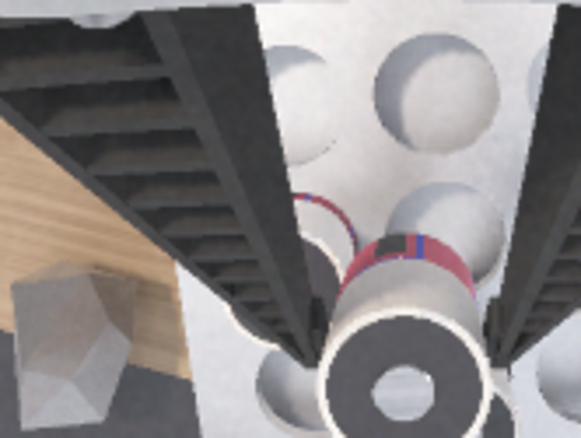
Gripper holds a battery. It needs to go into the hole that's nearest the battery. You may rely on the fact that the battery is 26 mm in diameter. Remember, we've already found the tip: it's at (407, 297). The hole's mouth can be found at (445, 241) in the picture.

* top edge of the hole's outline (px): (446, 181)
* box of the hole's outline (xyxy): [384, 181, 506, 299]
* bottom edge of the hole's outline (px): (445, 299)
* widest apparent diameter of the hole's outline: 122 px
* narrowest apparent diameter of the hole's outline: 117 px
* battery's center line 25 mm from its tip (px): (406, 338)
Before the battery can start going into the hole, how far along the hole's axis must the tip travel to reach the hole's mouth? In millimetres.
Can't tell exactly from nearly end-on: roughly 37 to 62 mm. A side view would settle it.
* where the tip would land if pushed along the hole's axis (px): (407, 247)
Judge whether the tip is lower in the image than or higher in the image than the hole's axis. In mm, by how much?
1.6 mm lower
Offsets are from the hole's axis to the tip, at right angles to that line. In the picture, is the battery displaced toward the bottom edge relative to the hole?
Yes
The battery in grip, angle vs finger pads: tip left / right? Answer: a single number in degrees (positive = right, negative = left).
0.7
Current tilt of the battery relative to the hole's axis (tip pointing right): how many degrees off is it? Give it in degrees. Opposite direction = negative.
0.7
